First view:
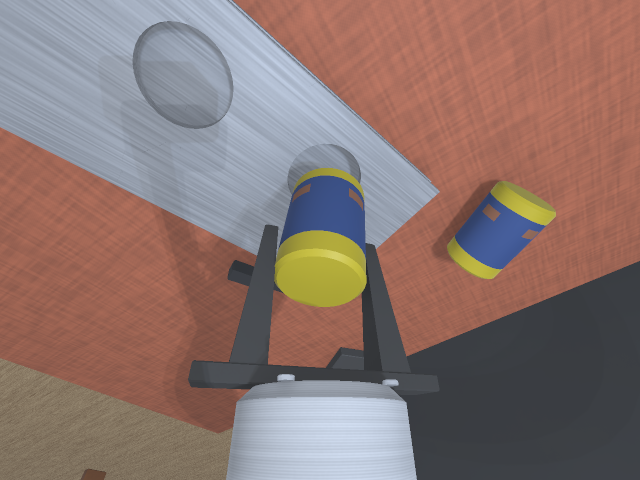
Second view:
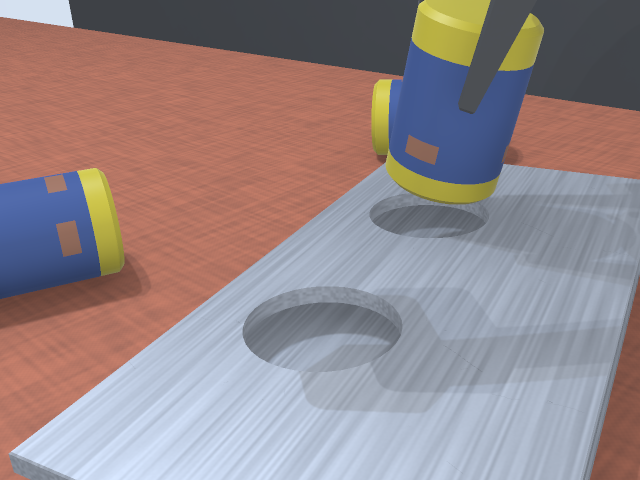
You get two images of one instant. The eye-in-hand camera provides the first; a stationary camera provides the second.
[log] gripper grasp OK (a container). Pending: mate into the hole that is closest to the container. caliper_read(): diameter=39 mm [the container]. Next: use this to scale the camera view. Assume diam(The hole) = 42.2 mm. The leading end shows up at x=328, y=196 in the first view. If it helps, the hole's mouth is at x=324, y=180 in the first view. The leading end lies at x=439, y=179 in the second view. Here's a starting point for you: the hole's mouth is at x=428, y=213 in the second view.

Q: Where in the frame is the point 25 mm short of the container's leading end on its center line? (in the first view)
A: x=324, y=228

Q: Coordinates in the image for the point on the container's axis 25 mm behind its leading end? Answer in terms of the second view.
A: x=456, y=113

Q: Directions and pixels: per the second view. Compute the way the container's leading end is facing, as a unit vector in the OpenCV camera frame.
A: [-0.13, 0.83, 0.54]

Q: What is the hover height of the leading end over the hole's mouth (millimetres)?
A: 12.2

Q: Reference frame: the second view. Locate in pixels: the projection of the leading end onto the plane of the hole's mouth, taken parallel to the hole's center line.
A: x=438, y=211

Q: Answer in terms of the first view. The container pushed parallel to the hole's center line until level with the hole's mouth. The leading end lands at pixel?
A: x=326, y=186

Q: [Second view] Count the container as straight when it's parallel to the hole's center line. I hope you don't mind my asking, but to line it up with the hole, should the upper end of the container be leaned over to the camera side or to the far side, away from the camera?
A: Far side

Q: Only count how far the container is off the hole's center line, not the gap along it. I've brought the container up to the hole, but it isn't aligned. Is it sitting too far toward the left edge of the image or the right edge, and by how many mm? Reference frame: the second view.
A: The right edge, 3.4 mm

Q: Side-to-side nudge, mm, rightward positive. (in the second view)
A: -3.4 mm

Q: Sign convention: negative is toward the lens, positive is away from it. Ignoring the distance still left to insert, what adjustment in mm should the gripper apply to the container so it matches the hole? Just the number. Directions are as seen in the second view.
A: -2.3

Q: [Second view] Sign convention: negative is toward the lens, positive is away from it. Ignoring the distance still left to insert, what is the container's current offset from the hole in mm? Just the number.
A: 2.3
